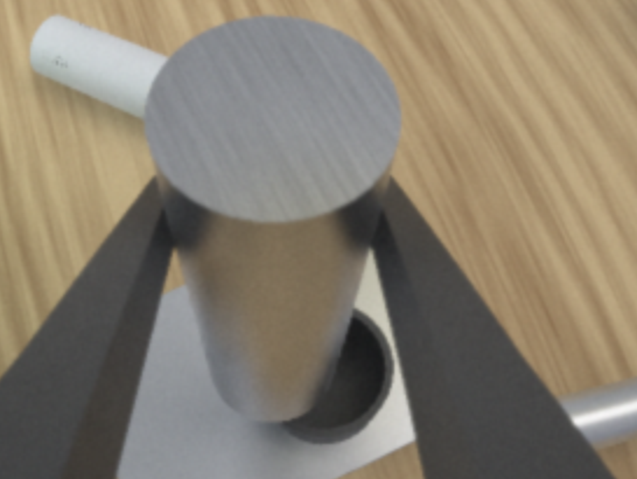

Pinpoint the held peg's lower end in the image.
[271, 360]
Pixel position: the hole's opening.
[325, 368]
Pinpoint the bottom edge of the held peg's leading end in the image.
[272, 422]
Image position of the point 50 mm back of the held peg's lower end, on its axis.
[272, 265]
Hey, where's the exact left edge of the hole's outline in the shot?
[264, 370]
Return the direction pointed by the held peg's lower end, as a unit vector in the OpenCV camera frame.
[0.06, 0.46, 0.88]
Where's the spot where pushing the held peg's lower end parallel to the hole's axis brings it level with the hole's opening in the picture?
[275, 371]
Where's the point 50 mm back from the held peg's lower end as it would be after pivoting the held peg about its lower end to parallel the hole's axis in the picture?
[250, 304]
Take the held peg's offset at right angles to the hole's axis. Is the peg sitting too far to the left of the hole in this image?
Yes
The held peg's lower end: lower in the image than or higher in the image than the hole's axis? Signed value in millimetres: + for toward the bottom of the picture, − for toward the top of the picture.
+0.3
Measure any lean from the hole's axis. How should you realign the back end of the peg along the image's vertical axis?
Tilt it down
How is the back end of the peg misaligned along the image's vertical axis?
Tilted up
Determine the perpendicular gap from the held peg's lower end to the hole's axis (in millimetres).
11.9 mm
